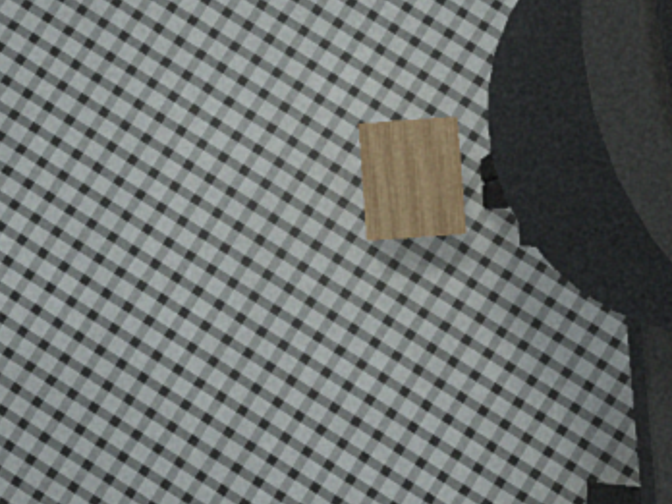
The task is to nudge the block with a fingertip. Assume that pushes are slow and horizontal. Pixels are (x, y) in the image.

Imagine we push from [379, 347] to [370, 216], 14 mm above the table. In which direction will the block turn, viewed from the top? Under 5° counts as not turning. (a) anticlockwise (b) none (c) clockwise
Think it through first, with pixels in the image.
In the image, it goes mostly up.
The center of mass is at [406, 184].
The push's line passes left of the center of mass.
Pushing up, left of the center of mass, turns it clockwise.
Answer: c
